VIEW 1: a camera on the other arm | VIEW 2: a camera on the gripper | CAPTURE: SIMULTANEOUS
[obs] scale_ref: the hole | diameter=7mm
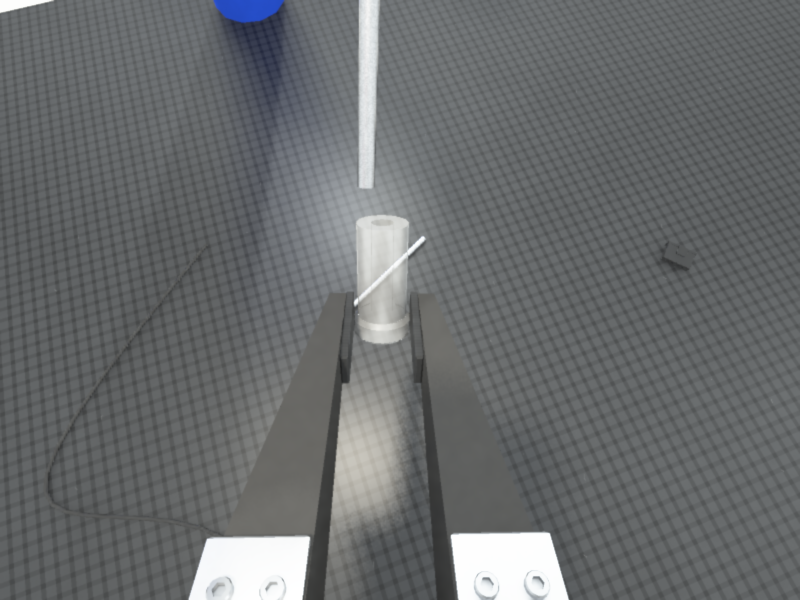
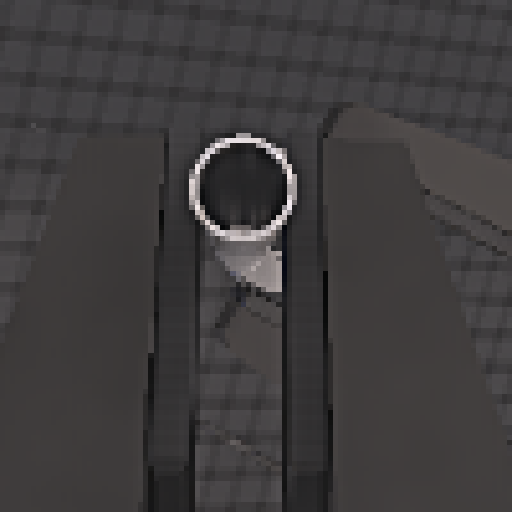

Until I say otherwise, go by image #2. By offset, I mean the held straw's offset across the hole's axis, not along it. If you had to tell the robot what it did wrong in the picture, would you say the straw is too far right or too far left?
I'd say it's too far left.
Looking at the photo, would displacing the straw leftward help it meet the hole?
No
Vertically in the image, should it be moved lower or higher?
Higher
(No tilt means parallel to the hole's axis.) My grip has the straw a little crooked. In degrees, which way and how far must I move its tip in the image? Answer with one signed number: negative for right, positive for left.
-1.9°
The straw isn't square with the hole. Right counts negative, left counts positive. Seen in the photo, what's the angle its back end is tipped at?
-1.9°
